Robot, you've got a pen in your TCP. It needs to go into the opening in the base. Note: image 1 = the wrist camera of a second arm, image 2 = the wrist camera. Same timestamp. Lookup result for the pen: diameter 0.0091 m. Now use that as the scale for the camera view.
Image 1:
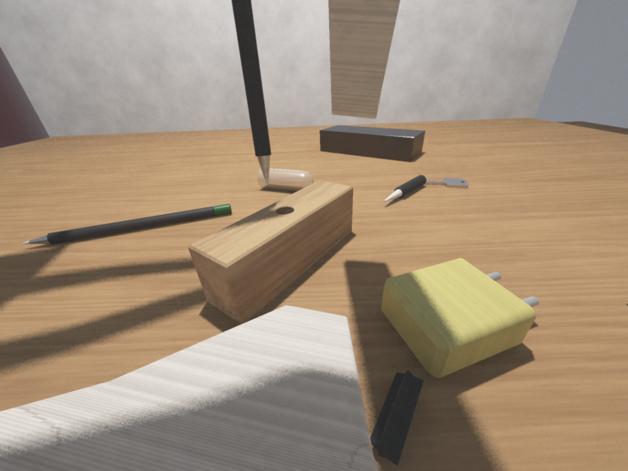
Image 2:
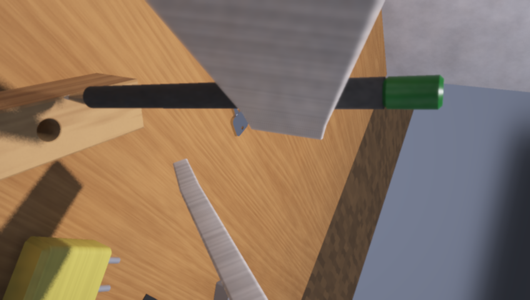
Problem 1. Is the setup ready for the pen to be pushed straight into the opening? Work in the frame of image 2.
Not yet. Swing the pen's tail end 8.7° down in the image and 2.2° towards the camera, pivoting on its leading end. Move the pen 15.8 mm down in the image and 4.2 mm away from the camera. Then guide it straight in.
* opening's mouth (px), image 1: (284, 210)
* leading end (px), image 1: (267, 185)
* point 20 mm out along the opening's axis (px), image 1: (280, 176)
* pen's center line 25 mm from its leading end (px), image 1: (261, 141)
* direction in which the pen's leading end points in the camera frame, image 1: [0.07, 0.92, 0.38]
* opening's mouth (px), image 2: (49, 130)
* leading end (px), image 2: (64, 97)
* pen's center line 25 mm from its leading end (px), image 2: (105, 97)
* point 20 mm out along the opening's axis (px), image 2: (76, 138)
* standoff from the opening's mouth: 11.0 mm
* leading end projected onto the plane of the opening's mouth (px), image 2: (50, 94)
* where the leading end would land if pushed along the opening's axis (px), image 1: (270, 202)

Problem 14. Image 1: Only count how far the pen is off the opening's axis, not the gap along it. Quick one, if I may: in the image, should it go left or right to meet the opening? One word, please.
right

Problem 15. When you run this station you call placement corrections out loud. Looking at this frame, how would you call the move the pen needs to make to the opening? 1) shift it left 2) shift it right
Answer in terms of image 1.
2

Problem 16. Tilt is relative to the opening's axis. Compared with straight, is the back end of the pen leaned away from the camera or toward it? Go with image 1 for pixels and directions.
Away from the camera

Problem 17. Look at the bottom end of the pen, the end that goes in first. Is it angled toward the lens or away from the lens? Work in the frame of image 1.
toward
